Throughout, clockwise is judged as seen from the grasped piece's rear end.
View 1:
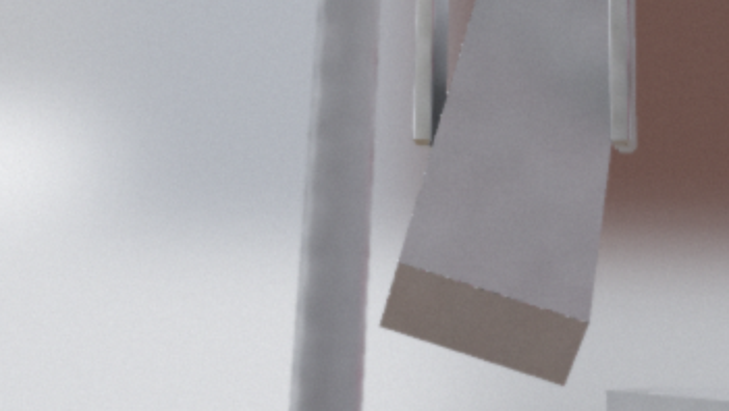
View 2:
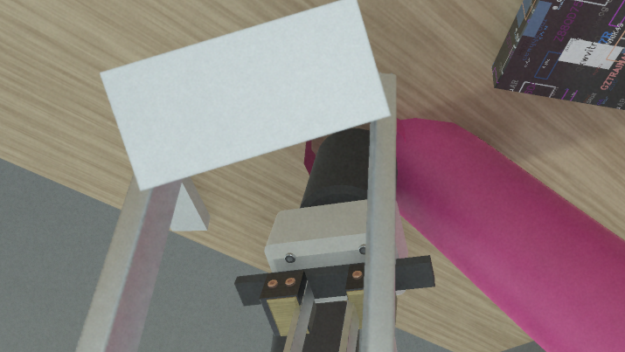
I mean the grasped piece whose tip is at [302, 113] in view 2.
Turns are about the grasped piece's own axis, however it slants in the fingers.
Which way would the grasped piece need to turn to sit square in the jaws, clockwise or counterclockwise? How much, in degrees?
21° clockwise
